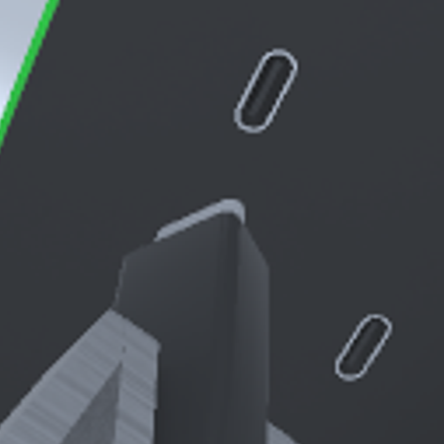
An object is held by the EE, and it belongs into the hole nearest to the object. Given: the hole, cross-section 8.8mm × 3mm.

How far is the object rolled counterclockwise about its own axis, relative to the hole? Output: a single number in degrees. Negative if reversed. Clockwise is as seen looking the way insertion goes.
-38

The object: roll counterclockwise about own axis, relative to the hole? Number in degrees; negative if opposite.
-38

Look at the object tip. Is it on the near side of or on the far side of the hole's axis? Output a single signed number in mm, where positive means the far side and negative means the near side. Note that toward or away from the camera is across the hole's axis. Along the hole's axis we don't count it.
4

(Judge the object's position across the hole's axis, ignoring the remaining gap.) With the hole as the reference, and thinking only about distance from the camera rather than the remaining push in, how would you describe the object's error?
Further from the camera than the target

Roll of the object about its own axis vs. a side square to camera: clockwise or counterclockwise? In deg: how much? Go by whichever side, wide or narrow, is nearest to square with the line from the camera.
Counterclockwise, 34°

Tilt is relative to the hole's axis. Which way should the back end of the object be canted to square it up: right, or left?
It should be canted right.

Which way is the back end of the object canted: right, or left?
It's canted left.

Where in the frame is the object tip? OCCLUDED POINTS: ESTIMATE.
(200, 223)

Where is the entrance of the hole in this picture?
(265, 91)

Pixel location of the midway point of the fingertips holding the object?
(178, 412)

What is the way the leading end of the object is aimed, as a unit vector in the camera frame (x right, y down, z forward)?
[0.04, -0.63, 0.78]

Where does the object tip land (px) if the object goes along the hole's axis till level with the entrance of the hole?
(203, 124)
